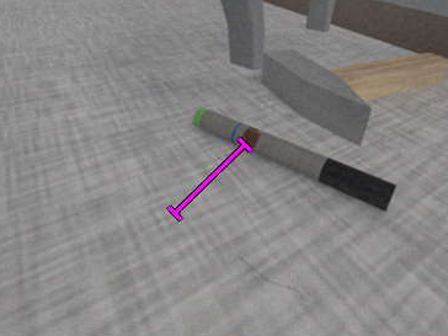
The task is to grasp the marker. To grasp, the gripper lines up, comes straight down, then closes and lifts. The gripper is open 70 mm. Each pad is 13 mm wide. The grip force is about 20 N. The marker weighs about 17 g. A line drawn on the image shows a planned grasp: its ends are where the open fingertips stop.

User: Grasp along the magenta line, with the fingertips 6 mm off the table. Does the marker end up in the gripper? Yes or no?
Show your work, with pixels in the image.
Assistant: Open fingertips: [174, 213] and [245, 144]
Way in: a finger hits the marker at [241, 125].
Answer: No
